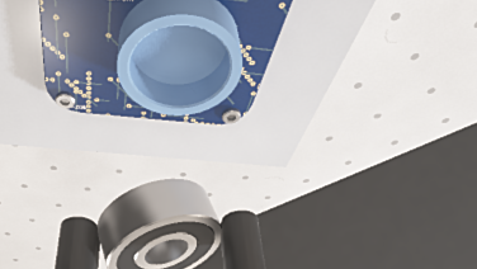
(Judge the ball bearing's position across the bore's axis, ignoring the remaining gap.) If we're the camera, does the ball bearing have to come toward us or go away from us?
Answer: toward us

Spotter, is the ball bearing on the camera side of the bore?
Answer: No

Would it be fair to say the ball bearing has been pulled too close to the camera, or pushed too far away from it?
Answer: pushed

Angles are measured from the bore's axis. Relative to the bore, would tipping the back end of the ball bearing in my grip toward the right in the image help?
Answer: No

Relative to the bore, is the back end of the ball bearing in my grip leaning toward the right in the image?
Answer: Yes

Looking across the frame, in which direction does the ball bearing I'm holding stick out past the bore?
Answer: To the left.

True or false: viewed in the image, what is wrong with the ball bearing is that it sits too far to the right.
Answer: False

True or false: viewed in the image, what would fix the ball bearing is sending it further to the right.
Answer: True
